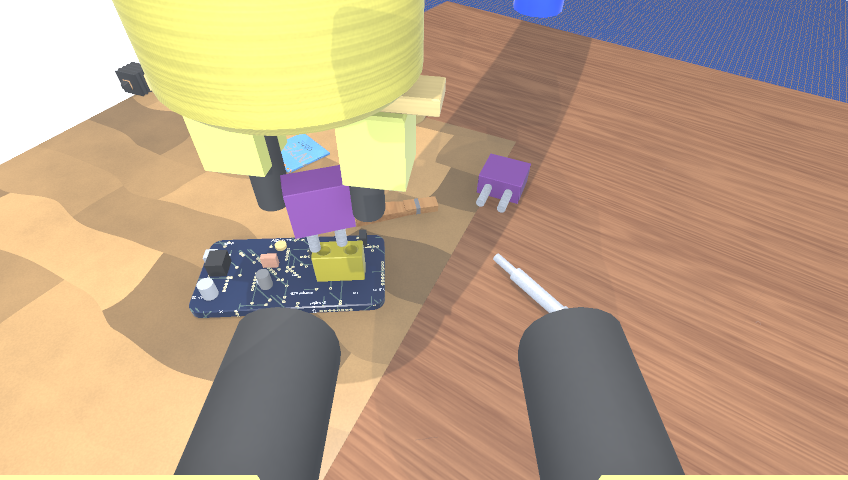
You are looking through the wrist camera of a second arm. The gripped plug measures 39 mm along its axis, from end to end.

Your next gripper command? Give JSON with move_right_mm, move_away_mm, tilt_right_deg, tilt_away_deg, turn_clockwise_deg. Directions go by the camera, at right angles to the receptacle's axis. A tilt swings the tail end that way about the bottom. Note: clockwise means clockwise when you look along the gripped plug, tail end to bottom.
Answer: {"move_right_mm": 3.4, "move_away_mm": -2.4, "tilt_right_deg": 0, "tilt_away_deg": 2, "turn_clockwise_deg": 14}
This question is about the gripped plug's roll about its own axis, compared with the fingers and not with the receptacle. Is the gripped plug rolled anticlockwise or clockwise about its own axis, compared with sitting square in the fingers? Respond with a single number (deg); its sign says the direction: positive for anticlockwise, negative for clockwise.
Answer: +26
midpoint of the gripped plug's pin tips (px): (328, 245)
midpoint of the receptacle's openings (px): (337, 249)
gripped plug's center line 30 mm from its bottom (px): (318, 196)
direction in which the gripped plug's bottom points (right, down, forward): [-0.03, 0.67, 0.74]
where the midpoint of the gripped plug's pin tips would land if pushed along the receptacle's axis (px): (329, 246)
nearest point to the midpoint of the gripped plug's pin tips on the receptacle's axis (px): (337, 248)
